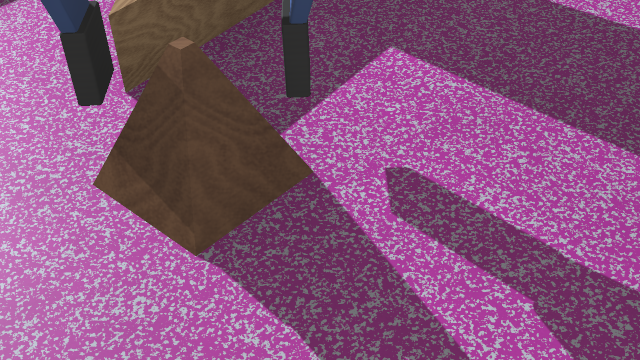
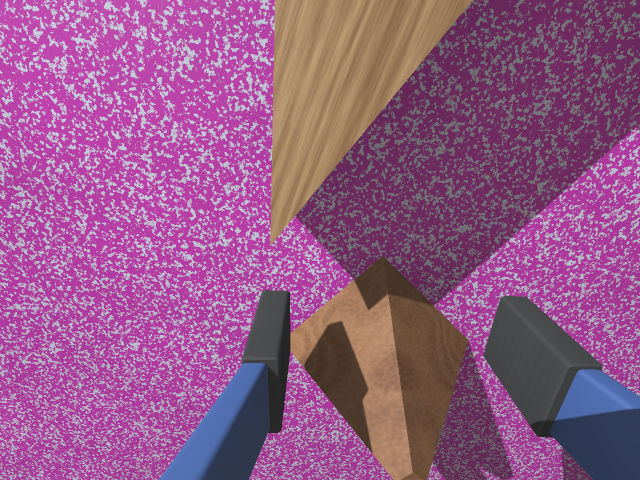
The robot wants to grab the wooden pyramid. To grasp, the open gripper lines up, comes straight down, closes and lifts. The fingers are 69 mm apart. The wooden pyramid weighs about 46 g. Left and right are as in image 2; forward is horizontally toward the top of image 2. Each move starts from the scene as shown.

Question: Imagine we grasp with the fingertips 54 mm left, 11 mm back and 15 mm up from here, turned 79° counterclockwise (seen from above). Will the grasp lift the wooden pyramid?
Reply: No

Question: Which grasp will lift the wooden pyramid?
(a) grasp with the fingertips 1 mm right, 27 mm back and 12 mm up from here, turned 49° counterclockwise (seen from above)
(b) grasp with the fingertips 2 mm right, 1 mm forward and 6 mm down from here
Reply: (a)

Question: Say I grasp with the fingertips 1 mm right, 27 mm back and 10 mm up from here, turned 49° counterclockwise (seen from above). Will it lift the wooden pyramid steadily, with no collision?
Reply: Yes

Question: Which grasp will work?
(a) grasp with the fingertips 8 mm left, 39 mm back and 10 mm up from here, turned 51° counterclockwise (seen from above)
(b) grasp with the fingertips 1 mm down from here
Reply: (a)

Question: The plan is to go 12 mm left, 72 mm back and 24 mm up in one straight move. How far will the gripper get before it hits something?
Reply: All the way

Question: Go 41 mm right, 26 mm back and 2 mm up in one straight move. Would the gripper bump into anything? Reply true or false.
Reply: true
